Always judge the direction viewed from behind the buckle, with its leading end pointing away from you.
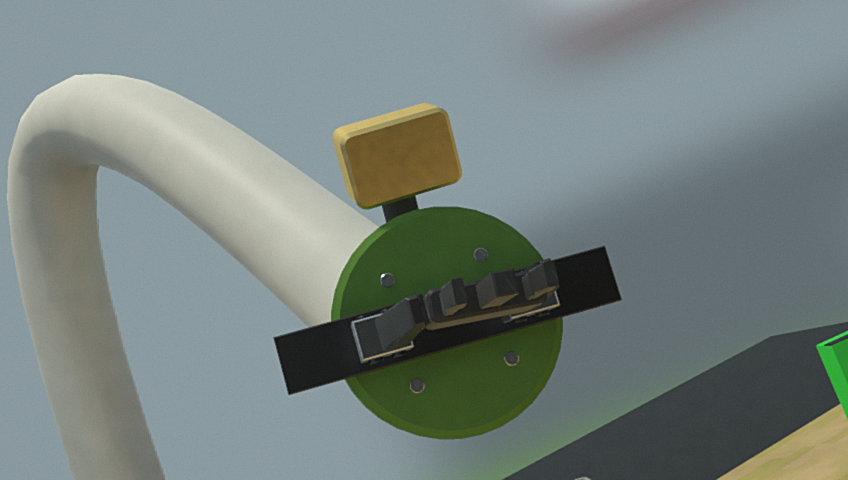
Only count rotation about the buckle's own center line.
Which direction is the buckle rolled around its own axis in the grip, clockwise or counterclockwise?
Counterclockwise

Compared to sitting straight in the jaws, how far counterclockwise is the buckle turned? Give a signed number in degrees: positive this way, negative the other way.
5
